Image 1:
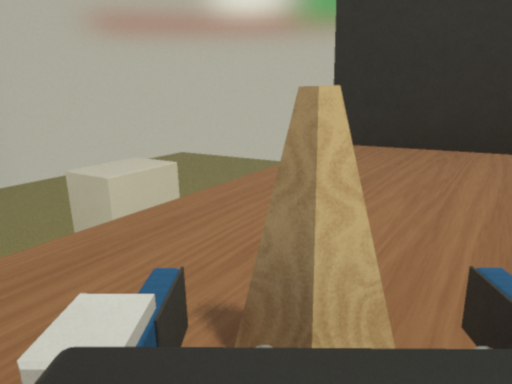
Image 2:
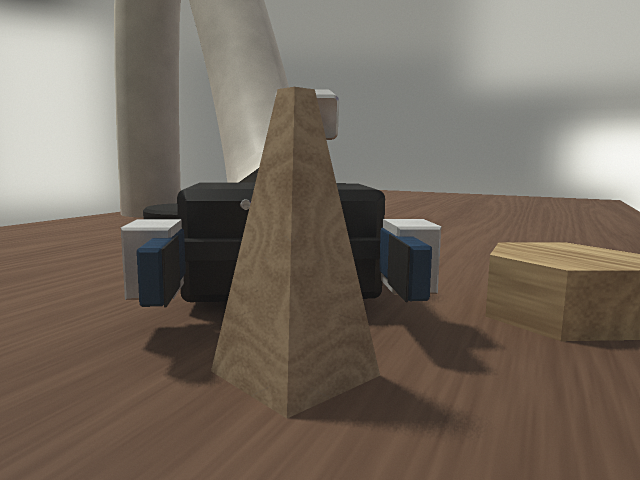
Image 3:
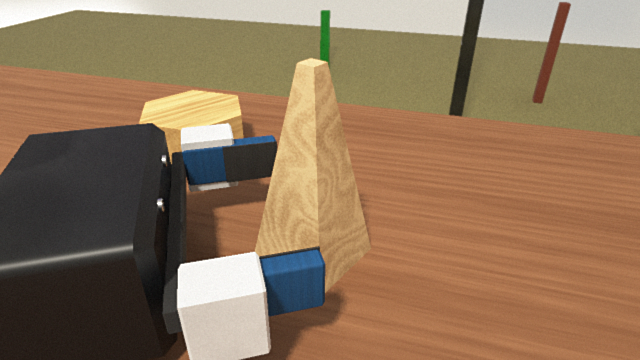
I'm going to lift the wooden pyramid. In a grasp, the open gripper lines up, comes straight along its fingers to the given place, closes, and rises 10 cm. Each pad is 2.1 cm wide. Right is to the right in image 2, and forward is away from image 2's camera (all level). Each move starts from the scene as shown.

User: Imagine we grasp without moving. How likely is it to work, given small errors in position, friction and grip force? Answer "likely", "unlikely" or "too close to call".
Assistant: unlikely

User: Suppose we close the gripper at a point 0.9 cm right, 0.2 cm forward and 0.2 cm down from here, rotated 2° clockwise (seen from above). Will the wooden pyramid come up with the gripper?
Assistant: No.

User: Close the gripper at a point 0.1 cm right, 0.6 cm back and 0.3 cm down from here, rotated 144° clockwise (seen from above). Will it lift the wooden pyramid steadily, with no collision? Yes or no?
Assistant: Yes

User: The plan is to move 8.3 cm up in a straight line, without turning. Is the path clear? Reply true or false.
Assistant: true

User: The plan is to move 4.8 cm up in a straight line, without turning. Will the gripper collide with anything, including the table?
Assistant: No.
